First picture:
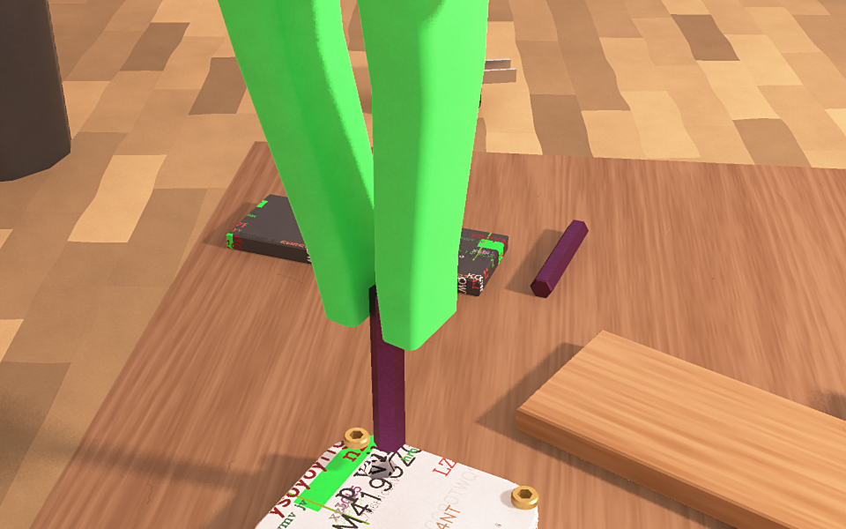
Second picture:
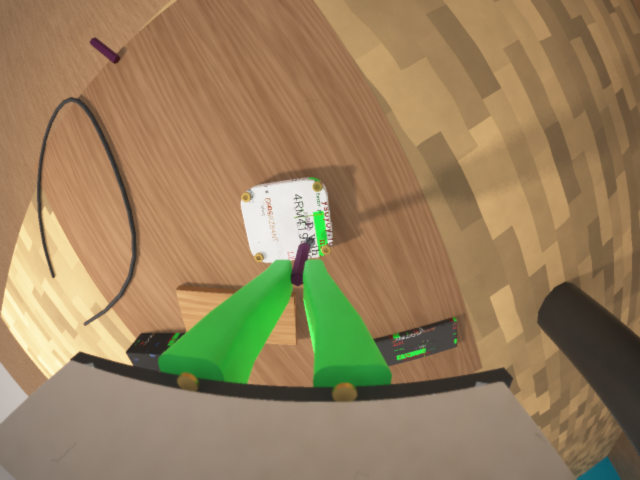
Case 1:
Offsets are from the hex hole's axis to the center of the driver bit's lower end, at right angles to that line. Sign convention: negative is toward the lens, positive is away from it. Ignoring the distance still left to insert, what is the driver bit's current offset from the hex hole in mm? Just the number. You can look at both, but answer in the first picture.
-1.9
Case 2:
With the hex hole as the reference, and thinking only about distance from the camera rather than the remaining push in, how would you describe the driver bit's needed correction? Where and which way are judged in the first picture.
Further from the camera
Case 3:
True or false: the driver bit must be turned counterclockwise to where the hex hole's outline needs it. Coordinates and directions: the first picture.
True
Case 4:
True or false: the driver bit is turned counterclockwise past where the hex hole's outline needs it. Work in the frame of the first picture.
False
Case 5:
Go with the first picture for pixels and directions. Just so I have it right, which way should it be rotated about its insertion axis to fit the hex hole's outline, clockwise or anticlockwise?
Anticlockwise
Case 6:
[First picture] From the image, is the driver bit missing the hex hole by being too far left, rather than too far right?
No
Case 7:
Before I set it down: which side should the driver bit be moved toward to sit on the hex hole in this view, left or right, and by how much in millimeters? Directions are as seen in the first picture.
Left, 2.7 millimeters
